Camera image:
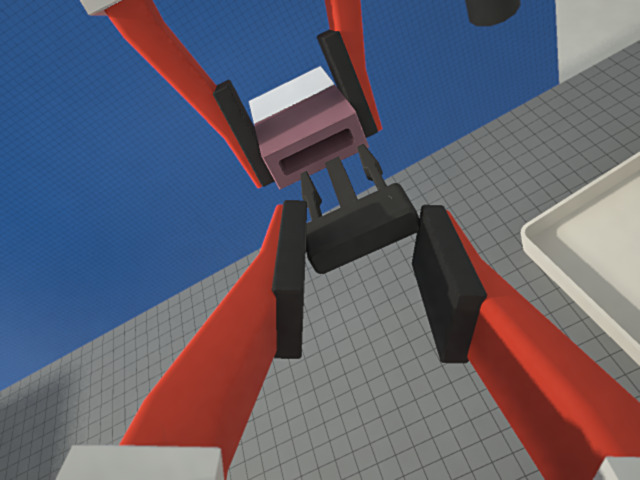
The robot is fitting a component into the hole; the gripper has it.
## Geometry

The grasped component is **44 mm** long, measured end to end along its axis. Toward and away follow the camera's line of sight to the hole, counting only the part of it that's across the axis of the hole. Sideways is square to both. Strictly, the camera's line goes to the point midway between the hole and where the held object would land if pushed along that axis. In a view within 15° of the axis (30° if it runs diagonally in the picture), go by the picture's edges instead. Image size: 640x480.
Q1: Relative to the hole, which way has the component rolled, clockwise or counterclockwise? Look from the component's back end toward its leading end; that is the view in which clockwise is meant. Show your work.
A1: Across its leading end, its midline runs from [303, 180] to [366, 150]
Matched to the hole, that would run from [302, 179] to [367, 151]
So it's rolled about 2° counterclockwise
So: Counterclockwise

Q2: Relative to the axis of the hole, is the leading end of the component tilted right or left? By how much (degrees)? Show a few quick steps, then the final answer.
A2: Leading end at [334, 165]
30 mm back along its center line: [353, 214]
If it were straight, that would be at [359, 212]
The difference has a component of 5.7 px left
At about 3.77 px/mm, that's 5.7 / 3.77 = 1.5 mm
Its back end leans asin(1.5 / 30) = 3° that way, so its leading end points right
So: 3° right

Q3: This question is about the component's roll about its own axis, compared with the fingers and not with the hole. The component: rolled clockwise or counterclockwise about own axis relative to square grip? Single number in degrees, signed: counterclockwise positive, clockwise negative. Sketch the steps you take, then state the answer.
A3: Across its leading end, its midline runs from [303, 180] to [366, 150]
Square in the fingers, that would run from [299, 166] to [368, 164]
So it's rolled about 27° counterclockwise
So: 27

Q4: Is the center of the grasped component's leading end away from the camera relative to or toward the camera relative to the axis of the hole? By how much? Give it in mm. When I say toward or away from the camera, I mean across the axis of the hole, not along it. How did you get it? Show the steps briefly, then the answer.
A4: Leading end at [334, 165], hole at [316, 152]
Gap along the axis ≈ 6.4 mm
Pushed straight in, it lands at [330, 157]
Its miss has a component of 11.1 px away from the camera
Scale that way ≈ 2.78 px/mm
Offset = 11.1 / 2.78 = 4.0 mm
So: 4.0 mm away

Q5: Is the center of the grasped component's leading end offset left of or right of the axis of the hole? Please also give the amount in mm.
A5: 3.3 mm right

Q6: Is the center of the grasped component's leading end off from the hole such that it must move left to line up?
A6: Yes
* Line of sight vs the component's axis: 27°
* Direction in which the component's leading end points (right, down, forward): [-0.14, -0.56, 0.82]
